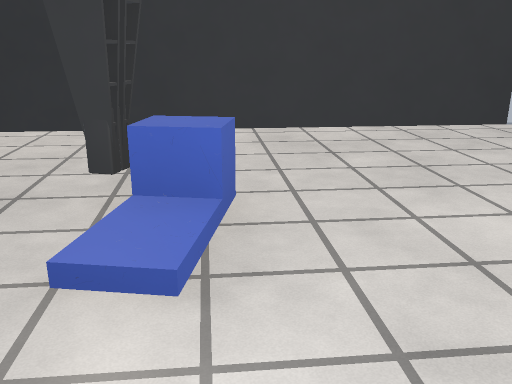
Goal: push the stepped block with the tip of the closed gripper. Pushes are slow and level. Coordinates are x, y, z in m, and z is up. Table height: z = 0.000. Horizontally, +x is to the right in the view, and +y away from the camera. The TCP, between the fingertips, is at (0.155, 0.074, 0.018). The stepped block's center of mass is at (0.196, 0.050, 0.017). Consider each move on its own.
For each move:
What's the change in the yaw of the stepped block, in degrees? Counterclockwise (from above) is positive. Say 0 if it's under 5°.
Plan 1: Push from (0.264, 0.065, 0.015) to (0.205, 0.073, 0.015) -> 20
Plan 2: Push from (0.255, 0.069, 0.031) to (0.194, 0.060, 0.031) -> 16
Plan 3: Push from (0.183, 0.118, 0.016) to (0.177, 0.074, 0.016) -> 10
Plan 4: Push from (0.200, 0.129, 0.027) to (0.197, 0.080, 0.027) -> 0
